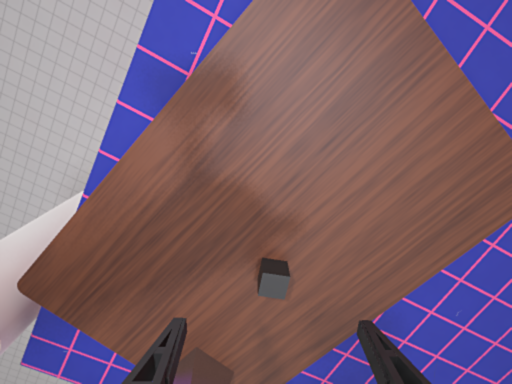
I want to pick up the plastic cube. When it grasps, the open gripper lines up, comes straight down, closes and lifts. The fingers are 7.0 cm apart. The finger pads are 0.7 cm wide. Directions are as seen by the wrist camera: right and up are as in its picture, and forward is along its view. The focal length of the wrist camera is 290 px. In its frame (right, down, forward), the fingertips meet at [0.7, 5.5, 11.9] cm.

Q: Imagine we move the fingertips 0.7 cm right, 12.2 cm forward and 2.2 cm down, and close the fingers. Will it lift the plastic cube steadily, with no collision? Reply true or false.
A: true

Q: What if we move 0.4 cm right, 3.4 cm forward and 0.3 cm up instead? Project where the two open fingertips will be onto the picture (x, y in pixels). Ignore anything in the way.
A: [210, 288] and [343, 290]
